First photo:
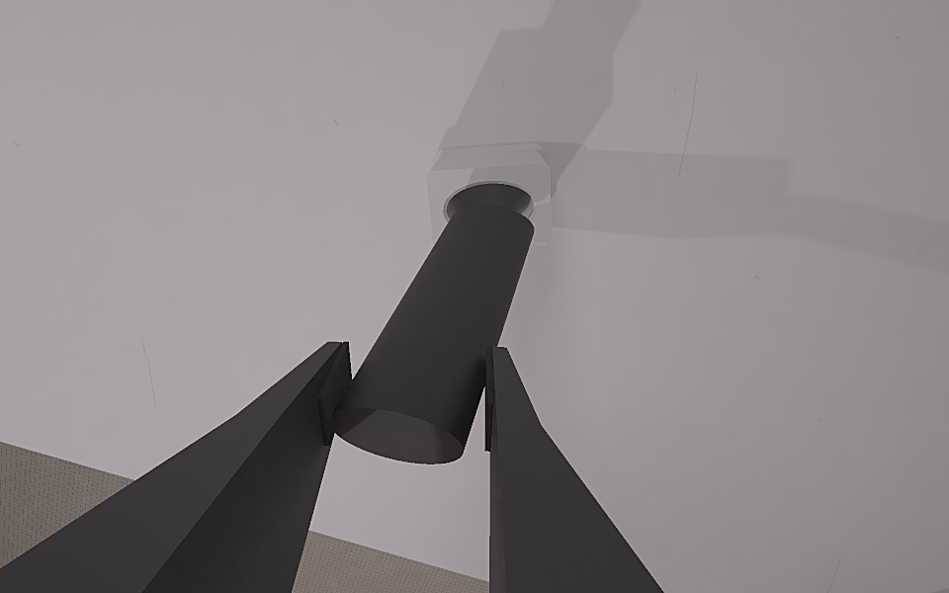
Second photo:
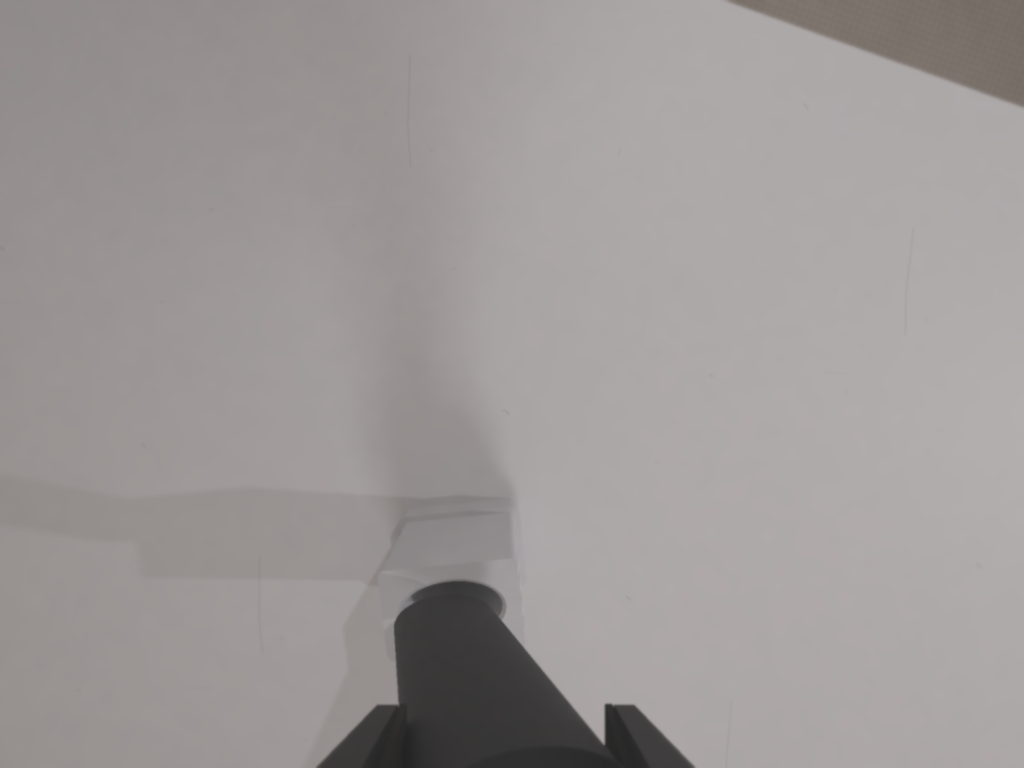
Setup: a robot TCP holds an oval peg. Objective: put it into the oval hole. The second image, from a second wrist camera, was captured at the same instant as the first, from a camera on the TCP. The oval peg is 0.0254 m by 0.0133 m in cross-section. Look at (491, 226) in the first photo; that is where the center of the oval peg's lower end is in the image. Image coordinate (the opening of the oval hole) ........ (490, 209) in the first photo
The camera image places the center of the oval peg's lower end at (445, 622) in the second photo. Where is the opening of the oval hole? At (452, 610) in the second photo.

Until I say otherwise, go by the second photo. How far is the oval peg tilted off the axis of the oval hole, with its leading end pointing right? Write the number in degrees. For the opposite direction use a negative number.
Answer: -9.2

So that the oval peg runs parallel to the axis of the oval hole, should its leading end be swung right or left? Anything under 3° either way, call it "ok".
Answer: right

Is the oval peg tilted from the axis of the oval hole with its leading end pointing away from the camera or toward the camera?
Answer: away

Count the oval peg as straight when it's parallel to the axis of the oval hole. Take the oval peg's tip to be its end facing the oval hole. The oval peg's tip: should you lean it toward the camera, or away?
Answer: toward

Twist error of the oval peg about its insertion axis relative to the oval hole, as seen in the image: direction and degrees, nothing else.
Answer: clockwise 5.6°

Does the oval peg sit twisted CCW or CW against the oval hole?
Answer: It sits twisted 5.6° CW.

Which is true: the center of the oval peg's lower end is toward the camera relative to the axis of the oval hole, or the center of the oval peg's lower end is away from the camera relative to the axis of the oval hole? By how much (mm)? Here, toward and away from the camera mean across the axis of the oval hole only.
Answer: toward, 2.5 mm

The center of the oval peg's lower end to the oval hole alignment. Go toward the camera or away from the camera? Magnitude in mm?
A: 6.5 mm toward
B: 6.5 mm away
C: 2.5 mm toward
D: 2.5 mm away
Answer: D
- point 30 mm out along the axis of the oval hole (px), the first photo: (490, 233)
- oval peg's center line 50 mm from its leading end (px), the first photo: (443, 330)
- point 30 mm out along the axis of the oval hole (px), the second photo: (439, 679)
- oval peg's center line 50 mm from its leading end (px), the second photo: (479, 702)
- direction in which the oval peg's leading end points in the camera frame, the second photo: [-0.22, 0.16, 0.96]
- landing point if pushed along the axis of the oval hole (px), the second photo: (449, 600)
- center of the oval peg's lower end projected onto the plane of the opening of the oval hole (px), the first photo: (491, 217)
